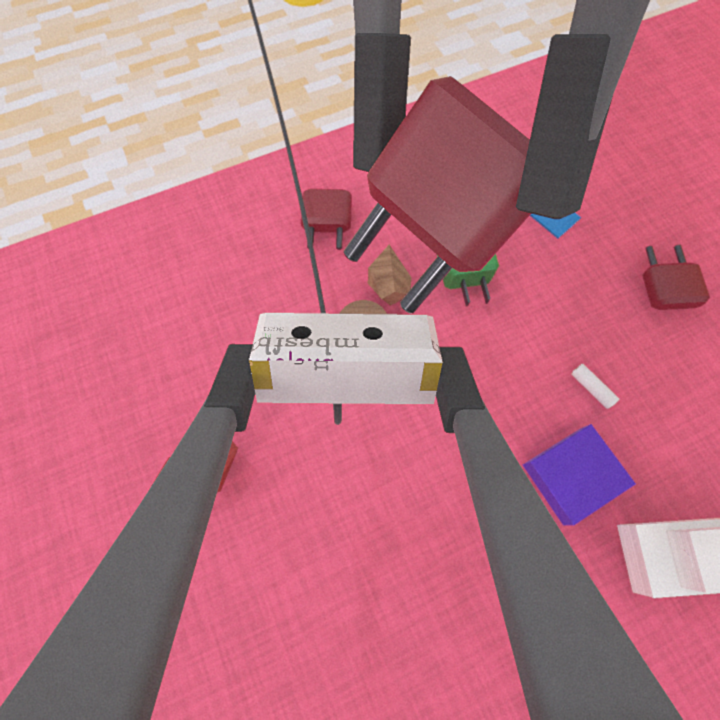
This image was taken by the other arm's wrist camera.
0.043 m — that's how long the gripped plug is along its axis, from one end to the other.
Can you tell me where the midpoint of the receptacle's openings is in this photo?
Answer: [337, 332]
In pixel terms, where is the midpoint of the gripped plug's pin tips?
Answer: [377, 282]
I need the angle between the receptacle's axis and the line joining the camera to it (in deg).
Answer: 50.1
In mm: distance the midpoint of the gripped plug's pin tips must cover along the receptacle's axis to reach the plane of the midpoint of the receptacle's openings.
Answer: 15.4 mm
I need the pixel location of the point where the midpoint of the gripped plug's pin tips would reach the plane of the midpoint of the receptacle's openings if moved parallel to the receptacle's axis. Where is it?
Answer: [374, 331]
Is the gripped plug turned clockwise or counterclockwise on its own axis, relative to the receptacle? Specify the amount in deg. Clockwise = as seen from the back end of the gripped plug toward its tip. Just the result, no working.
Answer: 32.0° clockwise
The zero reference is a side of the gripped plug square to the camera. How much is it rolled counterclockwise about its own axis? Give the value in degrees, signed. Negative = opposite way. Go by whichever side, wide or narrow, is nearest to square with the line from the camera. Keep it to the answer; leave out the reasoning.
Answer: -12.1
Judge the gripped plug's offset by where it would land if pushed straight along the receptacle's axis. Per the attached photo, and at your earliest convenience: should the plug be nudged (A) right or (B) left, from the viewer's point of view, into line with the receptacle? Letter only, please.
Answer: B
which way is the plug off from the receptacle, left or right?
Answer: right
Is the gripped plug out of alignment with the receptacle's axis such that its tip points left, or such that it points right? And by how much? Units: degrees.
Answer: 33.2° left
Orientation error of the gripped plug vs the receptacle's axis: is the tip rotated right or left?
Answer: Left
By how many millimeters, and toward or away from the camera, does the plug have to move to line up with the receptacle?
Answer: 1.2 mm toward the camera.
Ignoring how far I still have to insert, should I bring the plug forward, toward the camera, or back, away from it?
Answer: I should bring it forward.
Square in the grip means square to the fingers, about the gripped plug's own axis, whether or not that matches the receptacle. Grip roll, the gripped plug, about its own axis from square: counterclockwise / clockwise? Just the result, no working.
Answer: Counterclockwise
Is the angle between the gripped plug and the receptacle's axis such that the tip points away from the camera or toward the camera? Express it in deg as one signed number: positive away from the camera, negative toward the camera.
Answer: -10.2
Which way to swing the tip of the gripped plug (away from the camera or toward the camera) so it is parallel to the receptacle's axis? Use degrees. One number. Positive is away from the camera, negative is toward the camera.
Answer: 10.2
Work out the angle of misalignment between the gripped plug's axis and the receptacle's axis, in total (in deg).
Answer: 34.6
